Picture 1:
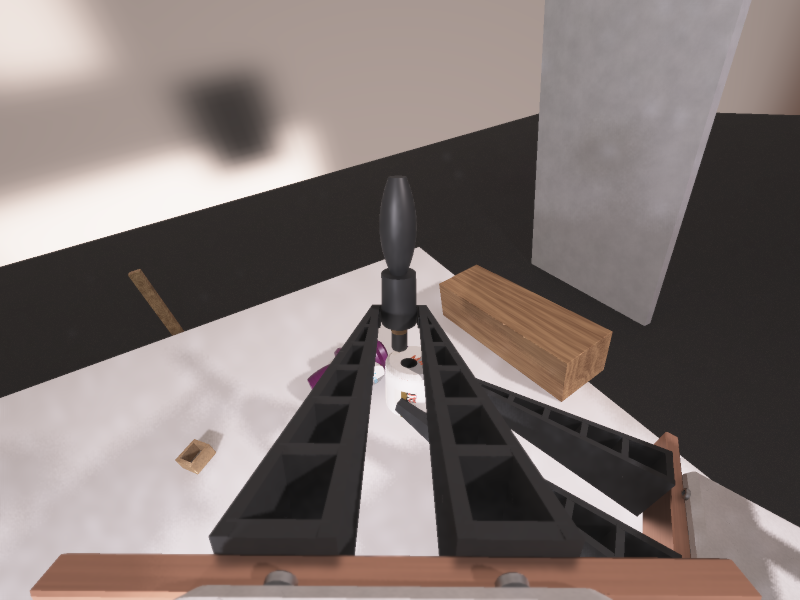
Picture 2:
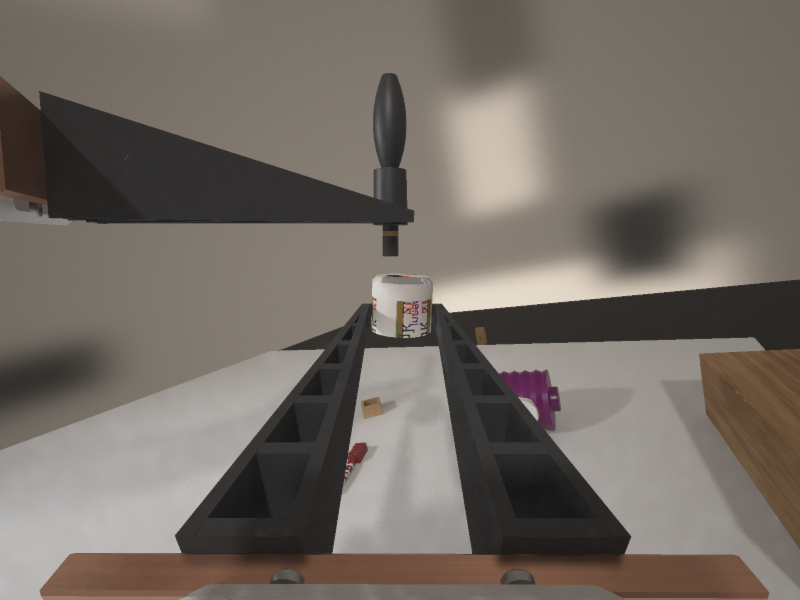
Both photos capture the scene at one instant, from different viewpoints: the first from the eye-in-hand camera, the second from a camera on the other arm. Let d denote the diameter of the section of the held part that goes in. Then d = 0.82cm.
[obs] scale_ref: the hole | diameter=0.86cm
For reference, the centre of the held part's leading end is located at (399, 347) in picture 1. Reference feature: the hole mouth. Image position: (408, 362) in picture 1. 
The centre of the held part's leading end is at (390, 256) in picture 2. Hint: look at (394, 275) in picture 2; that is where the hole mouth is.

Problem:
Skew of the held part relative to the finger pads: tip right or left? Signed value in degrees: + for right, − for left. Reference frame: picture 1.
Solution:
+1

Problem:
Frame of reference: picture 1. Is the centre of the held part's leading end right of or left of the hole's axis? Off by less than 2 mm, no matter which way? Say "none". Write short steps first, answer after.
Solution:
Tip at (399, 347), hole at (408, 362)
Gap along the axis ≈ 9.5 mm
Pushed straight in, it lands at (399, 362)
Its miss has a component of 9.4 px left
Scale that way ≈ 1.89 px/mm
Offset = 9.4 / 1.89 = 5.0 mm
Answer: Left

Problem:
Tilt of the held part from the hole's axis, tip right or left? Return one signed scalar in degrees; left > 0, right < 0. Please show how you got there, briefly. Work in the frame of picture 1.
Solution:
Tip at (399, 347)
50 mm back along its center line: (398, 255)
If it were straight, that would be at (400, 254)
The difference has a component of 2.1 px left
At about 2.21 px/mm, that's 2.1 / 2.21 = 1.0 mm
Its back end leans asin(1.0 / 50) = 1° that way, so its tip points right
Answer: -1

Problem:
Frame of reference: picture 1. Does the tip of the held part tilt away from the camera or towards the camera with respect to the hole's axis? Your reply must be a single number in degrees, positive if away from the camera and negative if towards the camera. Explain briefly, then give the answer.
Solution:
If it were straight, the held part would be seen about 57° from end-on
It's seen about 55° from end-on
Its back end leans 57 - 55 = 2° towards the camera, so its tip points away from the camera
Answer: +2
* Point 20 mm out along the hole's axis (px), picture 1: (409, 330)
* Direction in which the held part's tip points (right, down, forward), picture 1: [0.01, 0.89, 0.45]
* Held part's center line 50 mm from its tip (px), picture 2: (389, 152)
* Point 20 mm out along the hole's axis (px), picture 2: (396, 235)
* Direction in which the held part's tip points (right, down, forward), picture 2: [0.00, 0.99, 0.17]
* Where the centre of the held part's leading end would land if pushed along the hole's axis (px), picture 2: (390, 274)
